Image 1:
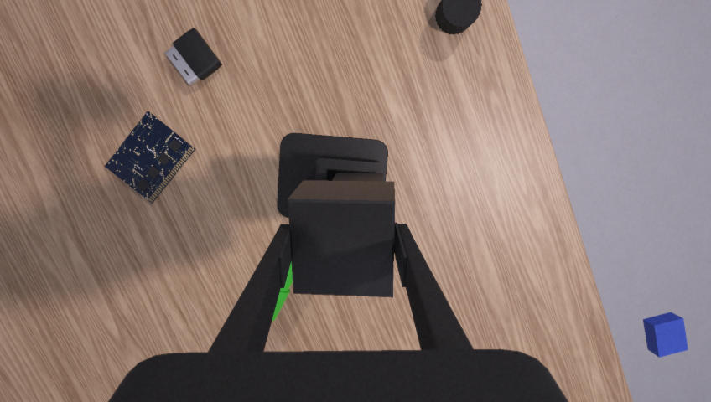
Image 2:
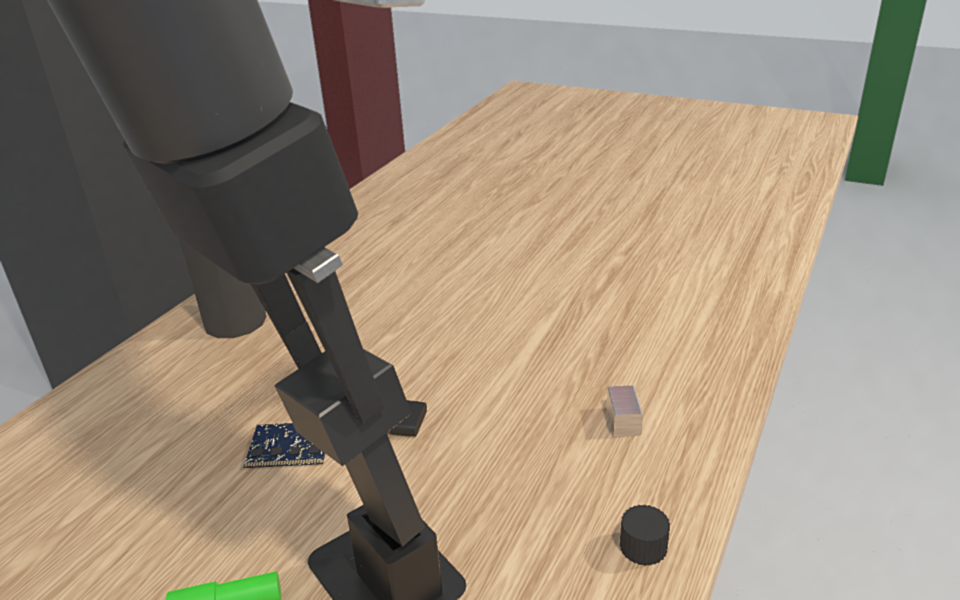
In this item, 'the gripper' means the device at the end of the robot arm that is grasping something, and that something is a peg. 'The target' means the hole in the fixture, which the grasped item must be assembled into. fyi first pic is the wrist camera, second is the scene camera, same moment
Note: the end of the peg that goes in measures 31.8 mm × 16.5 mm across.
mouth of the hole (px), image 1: (349, 184)
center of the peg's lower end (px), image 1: (359, 184)
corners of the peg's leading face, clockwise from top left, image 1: (336, 172), (383, 173), (382, 196), (337, 195)
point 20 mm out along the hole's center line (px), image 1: (350, 187)
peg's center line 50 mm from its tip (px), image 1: (353, 207)
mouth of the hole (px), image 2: (390, 524)
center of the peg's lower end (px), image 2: (397, 523)
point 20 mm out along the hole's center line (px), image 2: (387, 499)
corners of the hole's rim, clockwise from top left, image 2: (363, 515), (388, 501), (419, 534), (393, 549)
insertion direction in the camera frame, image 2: [0.04, 0.85, 0.52]
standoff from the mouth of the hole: 6 mm
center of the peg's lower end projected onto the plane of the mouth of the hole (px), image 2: (398, 531)
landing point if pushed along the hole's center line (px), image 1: (359, 183)
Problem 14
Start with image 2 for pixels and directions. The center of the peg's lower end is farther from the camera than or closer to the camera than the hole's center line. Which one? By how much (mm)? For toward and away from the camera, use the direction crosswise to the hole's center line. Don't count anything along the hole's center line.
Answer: closer, 6 mm
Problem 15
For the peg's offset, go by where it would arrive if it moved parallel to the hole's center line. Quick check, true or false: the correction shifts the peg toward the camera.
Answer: False
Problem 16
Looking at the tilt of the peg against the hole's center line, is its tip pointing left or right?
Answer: right
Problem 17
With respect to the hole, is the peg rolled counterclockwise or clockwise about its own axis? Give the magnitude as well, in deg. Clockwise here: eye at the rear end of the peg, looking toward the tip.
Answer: counterclockwise, 5°
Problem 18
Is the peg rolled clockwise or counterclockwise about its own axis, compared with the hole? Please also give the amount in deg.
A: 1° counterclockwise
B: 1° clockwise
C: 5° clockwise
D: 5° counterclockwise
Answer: D
